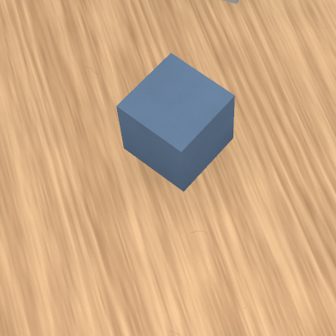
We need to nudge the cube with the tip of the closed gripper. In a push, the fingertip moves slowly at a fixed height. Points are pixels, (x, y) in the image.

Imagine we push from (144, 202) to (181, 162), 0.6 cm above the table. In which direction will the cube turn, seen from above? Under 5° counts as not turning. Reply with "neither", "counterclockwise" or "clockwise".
counterclockwise
